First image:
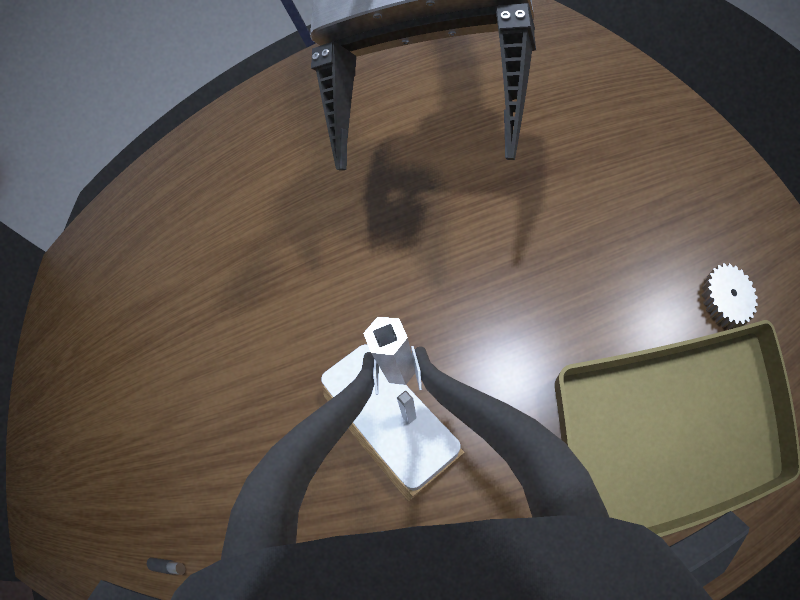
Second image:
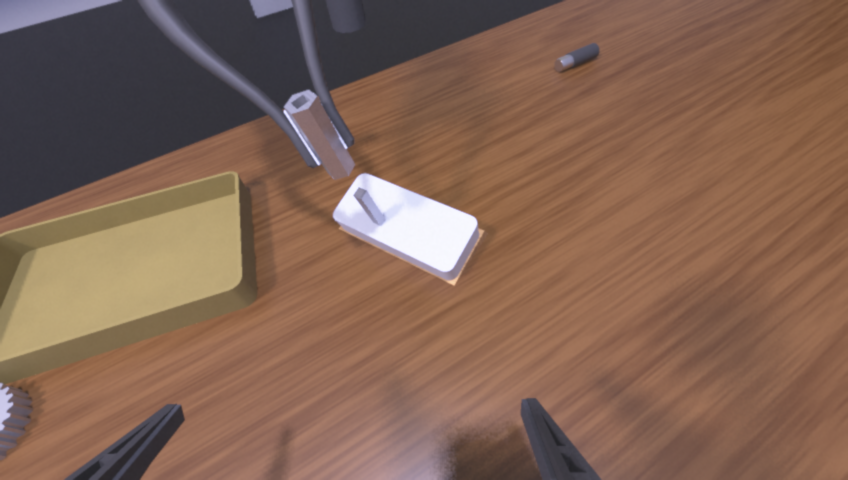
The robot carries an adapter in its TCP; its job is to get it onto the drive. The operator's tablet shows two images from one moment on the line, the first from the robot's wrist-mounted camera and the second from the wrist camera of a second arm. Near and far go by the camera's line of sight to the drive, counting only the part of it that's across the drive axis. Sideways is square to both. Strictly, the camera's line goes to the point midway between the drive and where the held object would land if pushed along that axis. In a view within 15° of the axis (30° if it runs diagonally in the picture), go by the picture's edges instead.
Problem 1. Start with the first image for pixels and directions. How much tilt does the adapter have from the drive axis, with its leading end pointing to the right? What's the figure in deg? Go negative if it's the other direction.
3
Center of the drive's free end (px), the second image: [359, 192]
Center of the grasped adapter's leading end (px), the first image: [399, 370]
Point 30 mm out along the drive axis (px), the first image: [399, 374]
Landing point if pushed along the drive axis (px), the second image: [361, 196]
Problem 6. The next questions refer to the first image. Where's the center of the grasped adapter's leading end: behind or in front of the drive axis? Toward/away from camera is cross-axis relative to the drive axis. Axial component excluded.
Behind
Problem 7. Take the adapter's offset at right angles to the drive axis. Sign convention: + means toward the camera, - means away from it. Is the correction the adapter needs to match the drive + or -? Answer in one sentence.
The correction is +.
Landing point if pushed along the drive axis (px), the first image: [404, 391]
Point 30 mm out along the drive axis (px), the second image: [337, 161]
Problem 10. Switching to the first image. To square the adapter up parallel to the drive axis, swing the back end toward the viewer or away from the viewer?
Away
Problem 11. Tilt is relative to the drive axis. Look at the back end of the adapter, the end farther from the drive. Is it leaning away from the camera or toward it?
Toward it
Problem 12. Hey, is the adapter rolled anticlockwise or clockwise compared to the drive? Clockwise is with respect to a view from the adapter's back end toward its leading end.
Clockwise
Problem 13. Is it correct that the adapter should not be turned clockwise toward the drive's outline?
Yes
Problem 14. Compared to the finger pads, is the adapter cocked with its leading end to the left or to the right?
Right
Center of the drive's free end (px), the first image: [404, 397]
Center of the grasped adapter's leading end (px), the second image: [341, 169]
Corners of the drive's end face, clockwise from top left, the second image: [358, 187], [365, 190], [360, 197], [353, 194]
